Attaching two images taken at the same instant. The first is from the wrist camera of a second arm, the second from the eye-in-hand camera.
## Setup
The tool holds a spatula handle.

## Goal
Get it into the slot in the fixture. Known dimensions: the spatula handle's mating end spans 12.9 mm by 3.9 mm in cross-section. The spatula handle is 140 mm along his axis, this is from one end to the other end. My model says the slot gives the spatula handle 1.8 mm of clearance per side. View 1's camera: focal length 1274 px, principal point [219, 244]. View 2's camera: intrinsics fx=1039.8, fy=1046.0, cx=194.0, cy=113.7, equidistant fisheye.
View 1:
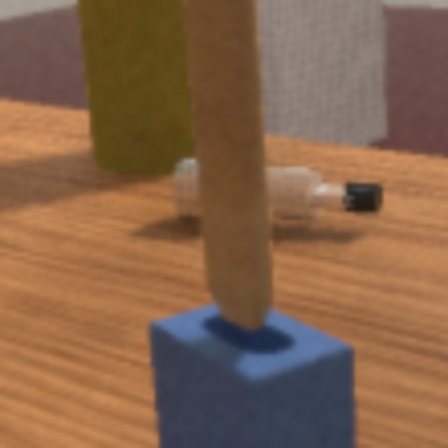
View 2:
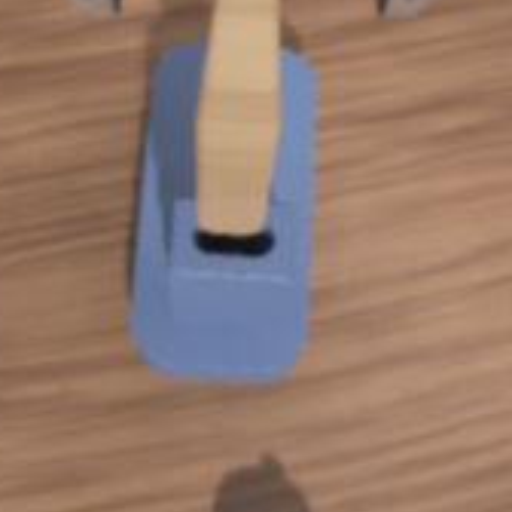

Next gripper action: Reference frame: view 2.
Shift the spatula handle 1 mm nearer to the camera. Then guide it straight in.
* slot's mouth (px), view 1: [246, 333]
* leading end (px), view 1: [242, 321]
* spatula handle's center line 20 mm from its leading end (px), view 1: [231, 172]
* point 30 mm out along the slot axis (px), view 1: [232, 110]
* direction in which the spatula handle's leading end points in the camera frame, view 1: [0.07, 0.95, 0.31]
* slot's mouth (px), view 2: [233, 238]
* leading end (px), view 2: [229, 227]
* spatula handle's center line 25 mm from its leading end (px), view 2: [233, 182]
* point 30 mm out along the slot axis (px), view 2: [237, 184]
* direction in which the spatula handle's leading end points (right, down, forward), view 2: [0.01, 0.41, 0.91]
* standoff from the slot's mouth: 2 mm
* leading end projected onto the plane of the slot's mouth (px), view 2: [229, 231]
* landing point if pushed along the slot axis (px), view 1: [243, 337]
